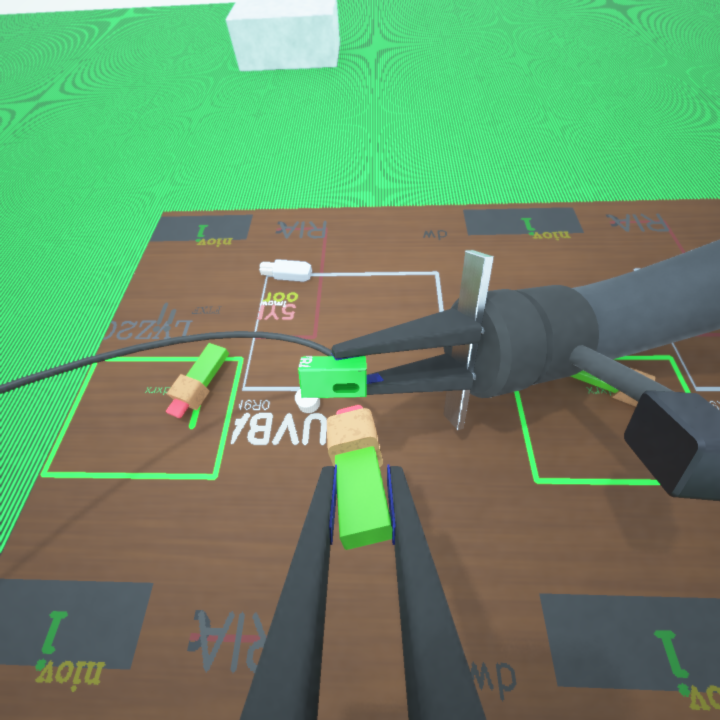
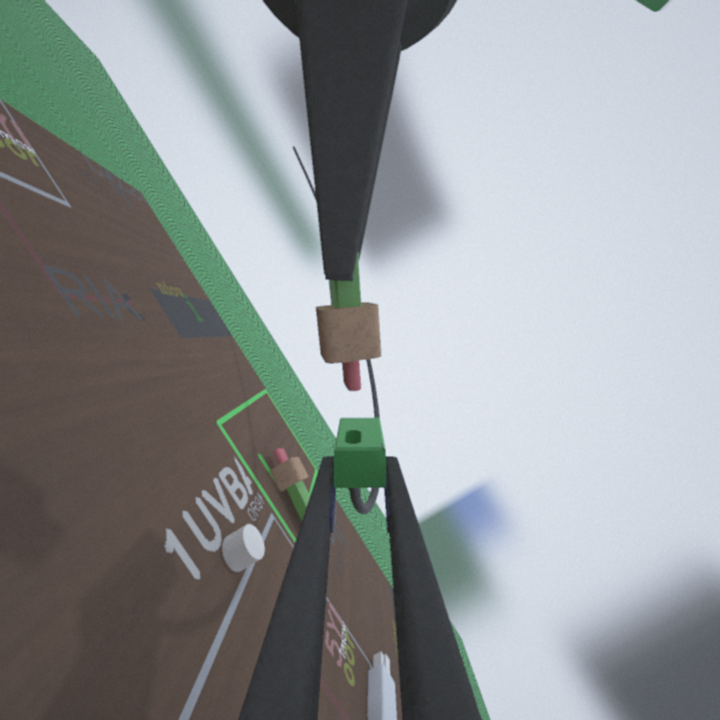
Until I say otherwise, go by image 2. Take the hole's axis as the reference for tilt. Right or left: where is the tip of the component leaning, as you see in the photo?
right

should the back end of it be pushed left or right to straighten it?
right

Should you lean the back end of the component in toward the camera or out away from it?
away

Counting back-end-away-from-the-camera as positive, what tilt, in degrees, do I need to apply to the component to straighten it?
5 degrees

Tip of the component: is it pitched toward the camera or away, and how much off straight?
Away, 5°

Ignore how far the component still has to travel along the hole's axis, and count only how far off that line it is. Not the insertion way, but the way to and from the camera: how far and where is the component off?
2.1 mm too close to the camera
